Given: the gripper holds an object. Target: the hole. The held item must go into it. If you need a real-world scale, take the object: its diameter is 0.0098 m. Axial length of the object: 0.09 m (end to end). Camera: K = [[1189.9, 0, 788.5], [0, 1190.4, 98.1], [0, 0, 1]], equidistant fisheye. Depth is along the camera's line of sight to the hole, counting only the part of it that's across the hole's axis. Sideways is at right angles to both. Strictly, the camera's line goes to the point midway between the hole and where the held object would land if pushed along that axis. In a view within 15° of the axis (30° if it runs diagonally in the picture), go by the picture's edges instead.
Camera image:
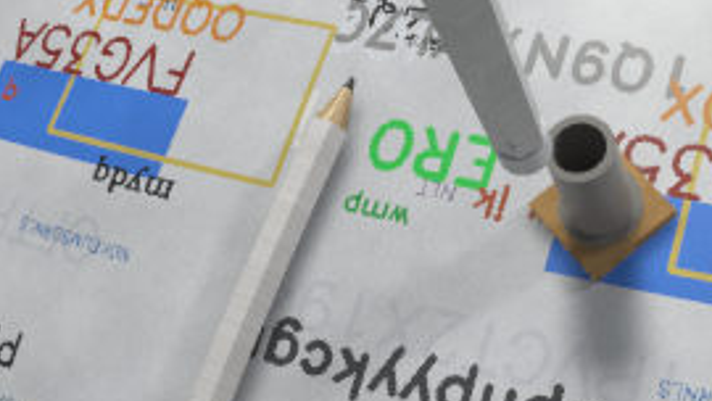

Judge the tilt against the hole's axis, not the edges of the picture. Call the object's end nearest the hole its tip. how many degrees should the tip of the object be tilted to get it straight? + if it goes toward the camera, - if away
+5°

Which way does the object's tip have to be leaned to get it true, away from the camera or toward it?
Toward

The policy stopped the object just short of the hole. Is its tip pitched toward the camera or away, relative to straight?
Its tip is pitched away from the camera.

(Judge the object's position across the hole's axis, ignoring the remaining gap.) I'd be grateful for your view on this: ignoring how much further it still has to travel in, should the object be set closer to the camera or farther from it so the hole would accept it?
farther

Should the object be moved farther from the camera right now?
Yes

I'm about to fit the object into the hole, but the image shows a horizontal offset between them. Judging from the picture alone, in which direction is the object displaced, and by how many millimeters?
Left, 9.3 mm.

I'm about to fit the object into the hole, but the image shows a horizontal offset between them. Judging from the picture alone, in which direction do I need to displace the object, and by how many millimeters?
Right, 9.3 mm.

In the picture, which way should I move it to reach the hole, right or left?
right
